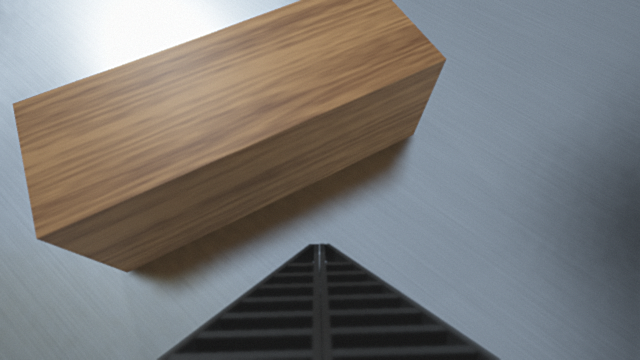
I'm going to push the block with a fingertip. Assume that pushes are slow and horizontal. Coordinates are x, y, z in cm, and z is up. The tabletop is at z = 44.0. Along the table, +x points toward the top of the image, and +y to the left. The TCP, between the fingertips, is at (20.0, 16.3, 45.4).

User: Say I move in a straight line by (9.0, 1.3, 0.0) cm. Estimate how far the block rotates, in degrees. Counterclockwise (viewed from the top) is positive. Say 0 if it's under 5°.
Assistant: 29
